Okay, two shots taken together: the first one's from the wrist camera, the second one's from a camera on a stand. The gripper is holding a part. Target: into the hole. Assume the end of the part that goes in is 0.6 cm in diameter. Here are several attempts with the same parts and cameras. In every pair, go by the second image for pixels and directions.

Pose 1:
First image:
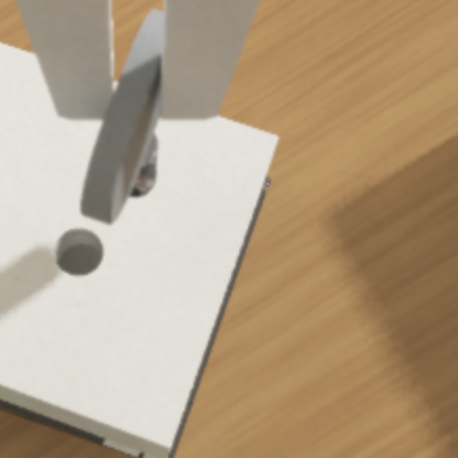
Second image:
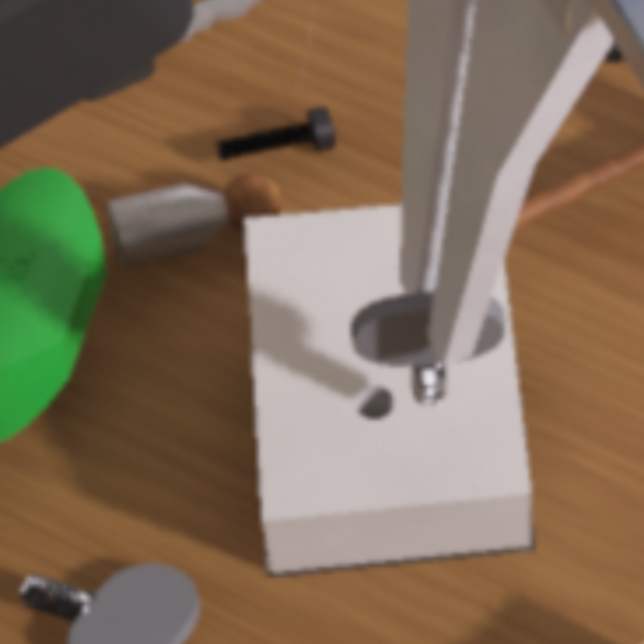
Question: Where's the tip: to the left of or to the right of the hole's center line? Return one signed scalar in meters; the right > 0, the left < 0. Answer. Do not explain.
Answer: 0.0095
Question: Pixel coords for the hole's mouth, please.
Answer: (374, 402)

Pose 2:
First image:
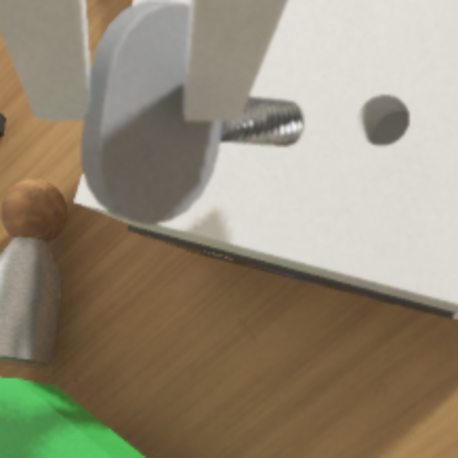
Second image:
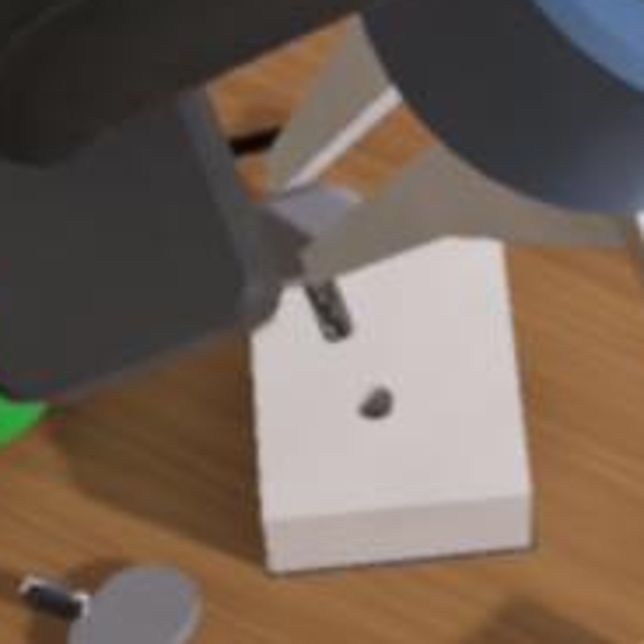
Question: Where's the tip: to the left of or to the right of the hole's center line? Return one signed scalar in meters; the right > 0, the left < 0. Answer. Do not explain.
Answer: -0.0047
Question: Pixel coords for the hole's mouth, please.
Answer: (374, 402)
